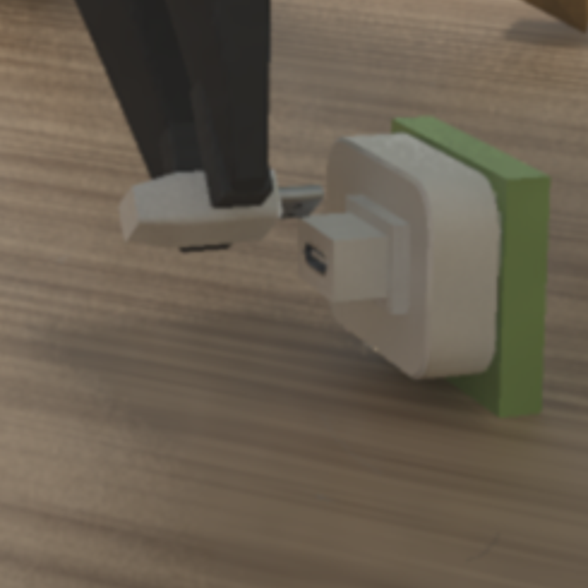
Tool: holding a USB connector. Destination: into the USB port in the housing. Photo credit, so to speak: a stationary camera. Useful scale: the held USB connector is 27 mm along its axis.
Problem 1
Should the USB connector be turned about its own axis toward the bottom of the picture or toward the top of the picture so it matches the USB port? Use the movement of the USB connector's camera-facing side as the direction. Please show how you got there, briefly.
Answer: Across its tip, its midline runs from [313, 192] to [316, 209]
Matched to the USB port, that would run from [315, 192] to [314, 209]
So it's rolled about 34° toward the top of the picture
Final answer: down
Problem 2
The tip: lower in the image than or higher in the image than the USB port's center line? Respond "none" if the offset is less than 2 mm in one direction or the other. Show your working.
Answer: Tip at [315, 200], USB port at [315, 258]
Gap along the axis ≈ 0.2 mm
Pushed straight in, it lands at [316, 200]
Its miss has a component of 57.5 px toward the top of the picture
Scale that way ≈ 7.15 px/mm
Offset = 57.5 / 7.15 = 8.0 mm
Final answer: higher
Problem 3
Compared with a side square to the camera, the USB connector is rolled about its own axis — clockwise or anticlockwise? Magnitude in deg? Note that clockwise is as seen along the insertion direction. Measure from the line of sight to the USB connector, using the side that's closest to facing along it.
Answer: anticlockwise, 20 deg
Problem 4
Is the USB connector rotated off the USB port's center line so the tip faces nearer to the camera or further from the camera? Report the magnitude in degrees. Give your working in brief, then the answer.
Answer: Tip at [315, 200]
20 mm back along its center line: [177, 210]
If it were straight, that would be at [177, 210]
The difference has a component of 0.0 px nearer to the camera
At about 2.15 px/mm, that's 0.0 / 2.15 = 0.0 mm
Its tail end leans asin(0.0 / 20) = 0° that way
Final answer: 0 deg
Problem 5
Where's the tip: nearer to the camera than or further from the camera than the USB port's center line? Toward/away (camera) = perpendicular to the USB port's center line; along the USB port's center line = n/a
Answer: nearer
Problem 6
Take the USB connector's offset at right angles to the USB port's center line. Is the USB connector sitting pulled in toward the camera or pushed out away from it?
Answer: Pulled in toward the camera, 2.1 mm.
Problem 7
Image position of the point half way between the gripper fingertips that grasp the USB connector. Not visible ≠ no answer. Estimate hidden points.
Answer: [225, 223]
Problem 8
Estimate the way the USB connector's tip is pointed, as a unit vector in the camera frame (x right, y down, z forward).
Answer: [0.92, -0.06, 0.40]
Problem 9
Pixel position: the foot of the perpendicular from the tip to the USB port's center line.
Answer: [314, 258]
